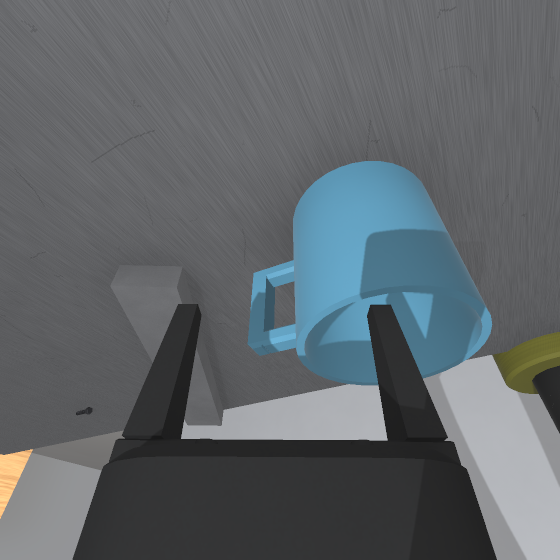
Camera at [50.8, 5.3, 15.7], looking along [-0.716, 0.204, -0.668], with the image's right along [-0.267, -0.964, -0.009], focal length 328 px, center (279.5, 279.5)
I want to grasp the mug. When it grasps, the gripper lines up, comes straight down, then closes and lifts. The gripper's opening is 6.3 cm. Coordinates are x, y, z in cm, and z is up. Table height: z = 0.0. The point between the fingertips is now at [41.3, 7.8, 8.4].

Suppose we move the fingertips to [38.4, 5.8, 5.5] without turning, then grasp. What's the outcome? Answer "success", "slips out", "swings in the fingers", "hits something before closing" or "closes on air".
success

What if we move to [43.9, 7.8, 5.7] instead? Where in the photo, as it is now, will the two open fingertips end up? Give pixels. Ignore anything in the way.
[181, 210] and [351, 209]

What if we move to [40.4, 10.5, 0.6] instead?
[187, 216] and [297, 216]

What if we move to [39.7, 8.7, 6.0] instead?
[205, 289] and [342, 289]
